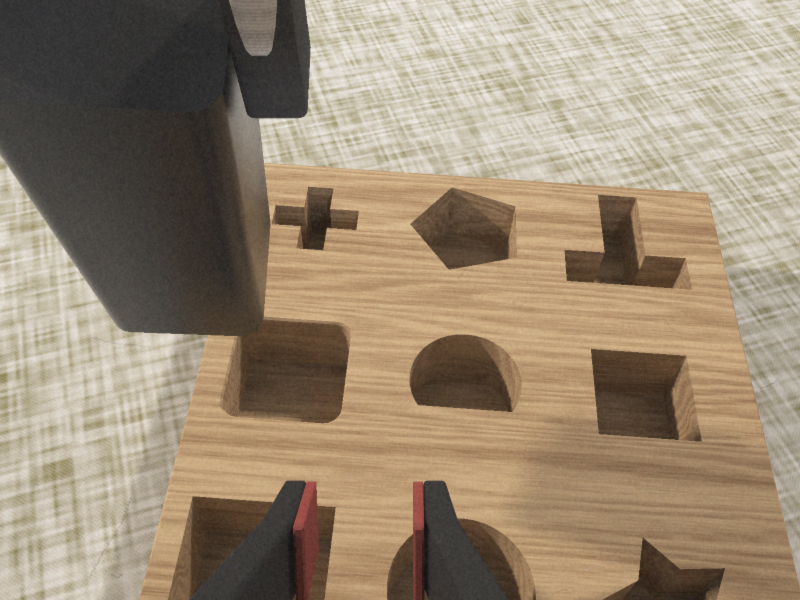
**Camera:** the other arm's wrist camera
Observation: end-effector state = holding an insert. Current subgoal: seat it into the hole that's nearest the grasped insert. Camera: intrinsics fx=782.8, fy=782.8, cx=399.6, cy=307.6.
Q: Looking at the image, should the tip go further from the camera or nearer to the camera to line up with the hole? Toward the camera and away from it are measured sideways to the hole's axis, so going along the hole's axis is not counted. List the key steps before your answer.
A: Tip at x=194, y=266, hole at x=288, y=367
Gap along the axis ≈ 58.8 mm
Pushed straight in, it lands at x=230, y=391
Its miss has a component of 10.4 px nearer to the camera
Scale that way ≈ 2.79 px/mm
Offset = 10.4 / 2.79 = 3.7 mm
Answer: further
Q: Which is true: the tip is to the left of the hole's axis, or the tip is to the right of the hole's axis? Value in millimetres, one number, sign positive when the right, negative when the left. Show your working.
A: Tip at x=194, y=266, hole at x=288, y=367
Gap along the axis ≈ 58.8 mm
Pushed straight in, it lands at x=230, y=391
Its miss has a component of 62.0 px to the left
Scale that way ≈ 3.36 px/mm
Offset = 62.0 / 3.36 = 18.5 mm
Answer: -18.5
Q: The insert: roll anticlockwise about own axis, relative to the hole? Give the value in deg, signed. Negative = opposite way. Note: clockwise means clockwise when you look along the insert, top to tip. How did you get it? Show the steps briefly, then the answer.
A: Across its tip, its midline runs from x=119, y=262 to x=267, y=269
Matched to the hole, that would run from x=121, y=257 to x=266, y=274
So it's rolled about 5° anticlockwise
Answer: +5
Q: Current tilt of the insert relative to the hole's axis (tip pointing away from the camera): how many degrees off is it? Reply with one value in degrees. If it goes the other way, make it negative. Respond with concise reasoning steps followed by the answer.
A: If it were straight, the insert would be seen about 41° from end-on
It's seen about 26° from end-on
Its top leans 41 - 26 = 15° nearer to the camera, so its tip points further from the camera
Answer: +15
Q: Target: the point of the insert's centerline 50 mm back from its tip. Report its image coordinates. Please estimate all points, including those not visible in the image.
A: x=154, y=151
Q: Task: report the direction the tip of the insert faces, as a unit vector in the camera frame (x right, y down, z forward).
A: [-0.10, 0.36, 0.93]
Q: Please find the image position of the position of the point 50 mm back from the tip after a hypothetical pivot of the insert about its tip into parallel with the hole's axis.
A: x=145, y=96
